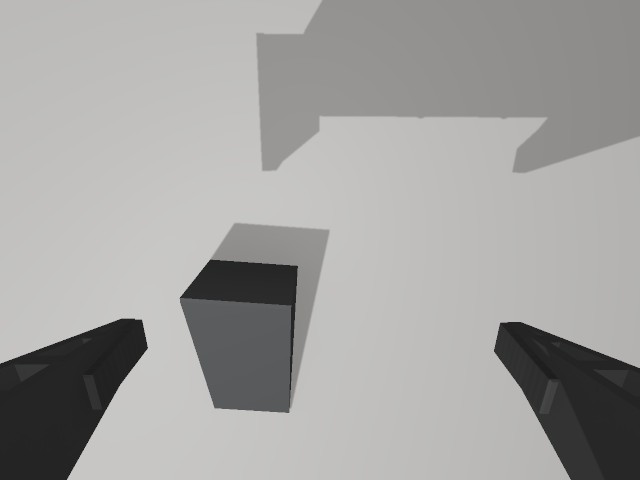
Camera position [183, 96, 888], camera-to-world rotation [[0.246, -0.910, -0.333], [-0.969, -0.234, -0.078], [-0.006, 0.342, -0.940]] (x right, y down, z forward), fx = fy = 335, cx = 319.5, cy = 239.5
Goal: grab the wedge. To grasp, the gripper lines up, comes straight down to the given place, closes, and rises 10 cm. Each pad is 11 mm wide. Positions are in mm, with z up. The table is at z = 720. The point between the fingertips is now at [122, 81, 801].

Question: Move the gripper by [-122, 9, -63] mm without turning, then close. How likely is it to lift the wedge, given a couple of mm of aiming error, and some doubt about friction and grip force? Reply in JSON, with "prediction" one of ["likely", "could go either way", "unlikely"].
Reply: {"prediction": "unlikely"}

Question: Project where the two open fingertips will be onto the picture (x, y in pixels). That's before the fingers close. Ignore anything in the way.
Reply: [166, 432] and [345, 434]

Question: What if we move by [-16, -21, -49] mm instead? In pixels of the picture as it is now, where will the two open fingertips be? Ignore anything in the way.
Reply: [240, 308] and [471, 310]

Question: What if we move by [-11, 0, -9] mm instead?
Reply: [155, 344] and [470, 347]
